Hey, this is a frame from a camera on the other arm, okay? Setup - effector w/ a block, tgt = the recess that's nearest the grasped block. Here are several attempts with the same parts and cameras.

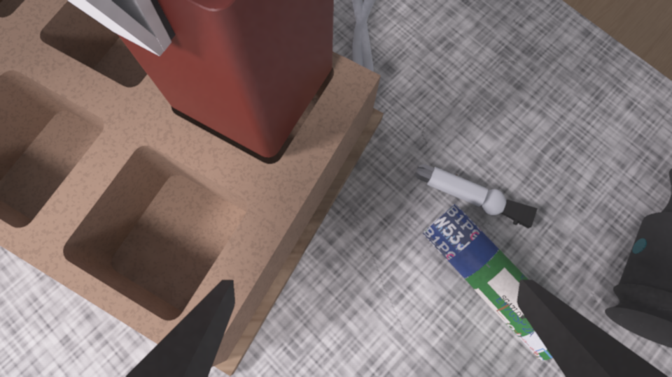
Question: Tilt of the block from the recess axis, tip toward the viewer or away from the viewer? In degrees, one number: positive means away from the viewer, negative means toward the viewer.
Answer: 0
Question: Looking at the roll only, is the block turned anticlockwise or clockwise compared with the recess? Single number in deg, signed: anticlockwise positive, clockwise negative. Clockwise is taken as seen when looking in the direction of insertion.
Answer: 0
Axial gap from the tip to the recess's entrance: 4.5 mm

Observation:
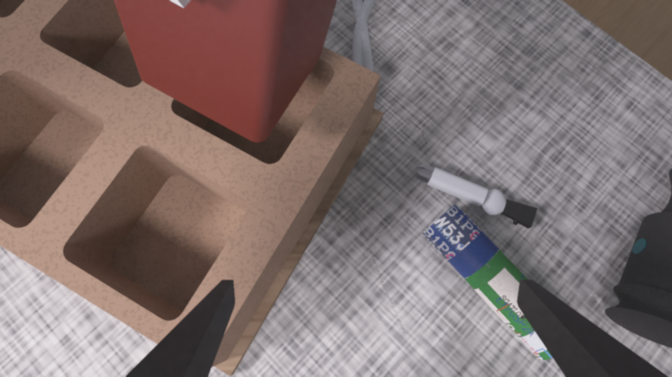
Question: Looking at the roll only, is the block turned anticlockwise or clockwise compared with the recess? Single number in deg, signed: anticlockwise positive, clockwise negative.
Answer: +3
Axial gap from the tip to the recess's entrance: 16.6 mm
